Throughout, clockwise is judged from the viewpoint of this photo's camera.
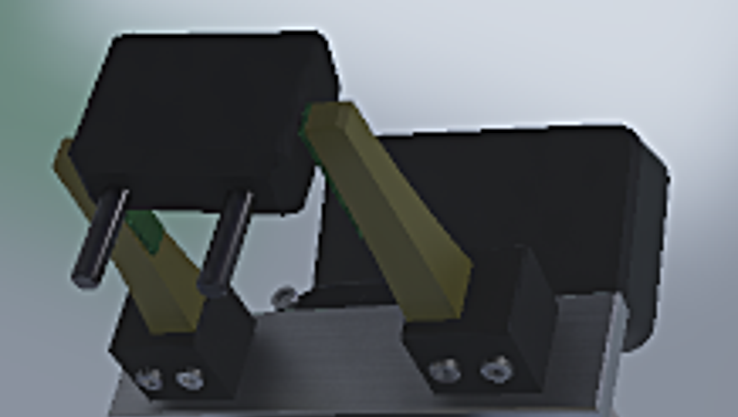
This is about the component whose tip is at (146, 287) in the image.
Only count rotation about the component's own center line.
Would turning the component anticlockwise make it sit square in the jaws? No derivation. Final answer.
yes

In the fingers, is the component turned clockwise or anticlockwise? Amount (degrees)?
clockwise, 10 degrees
